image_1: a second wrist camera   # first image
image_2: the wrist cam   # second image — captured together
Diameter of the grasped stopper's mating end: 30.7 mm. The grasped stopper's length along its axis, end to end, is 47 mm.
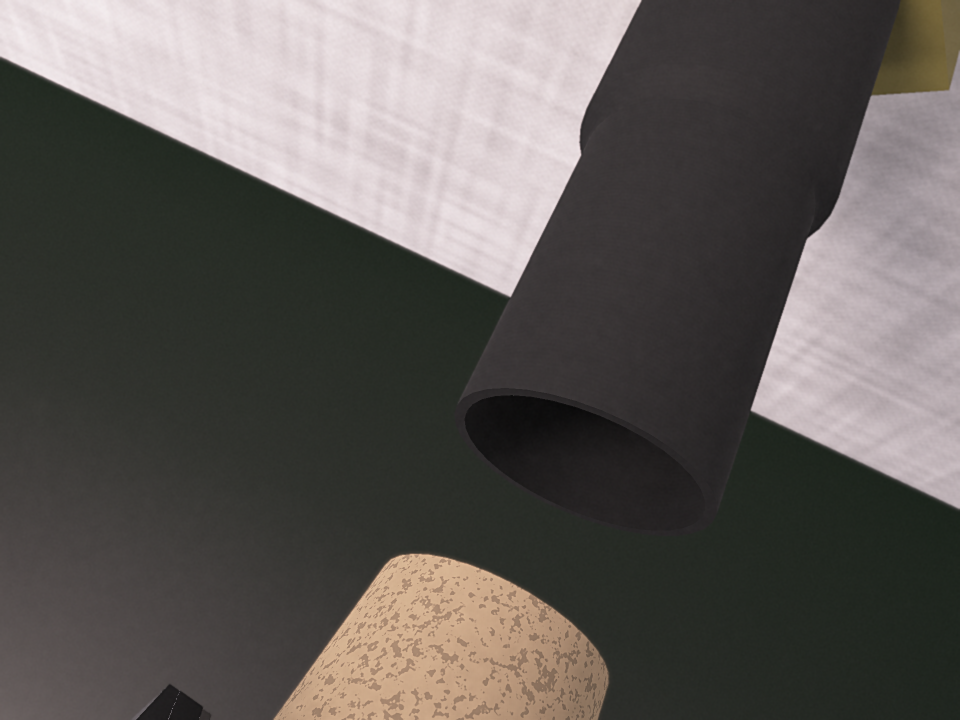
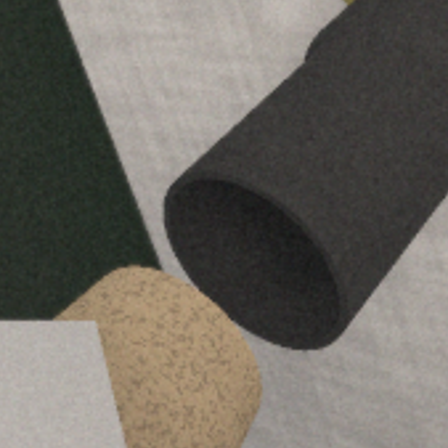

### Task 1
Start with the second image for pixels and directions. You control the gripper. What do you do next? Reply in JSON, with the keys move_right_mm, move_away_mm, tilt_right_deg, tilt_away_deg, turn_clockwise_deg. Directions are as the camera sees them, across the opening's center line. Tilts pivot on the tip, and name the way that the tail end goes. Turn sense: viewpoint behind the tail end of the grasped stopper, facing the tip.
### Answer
{"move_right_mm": -0.5, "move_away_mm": 4.2, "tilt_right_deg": -3, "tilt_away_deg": 9, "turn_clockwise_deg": 0}
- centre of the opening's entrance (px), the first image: [580, 467]
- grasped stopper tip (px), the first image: [491, 630]
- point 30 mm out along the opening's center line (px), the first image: [482, 705]
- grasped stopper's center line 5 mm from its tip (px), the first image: [470, 671]
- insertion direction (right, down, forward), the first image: [0.40, -0.81, 0.44]
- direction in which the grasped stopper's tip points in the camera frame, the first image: [0.44, -0.70, 0.57]
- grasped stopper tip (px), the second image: [171, 349]
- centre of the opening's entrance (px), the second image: [248, 261]
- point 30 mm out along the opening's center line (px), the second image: [129, 390]
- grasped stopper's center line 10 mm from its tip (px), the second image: [134, 397]
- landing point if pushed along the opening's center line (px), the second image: [260, 252]
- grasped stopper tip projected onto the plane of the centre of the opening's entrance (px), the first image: [567, 449]
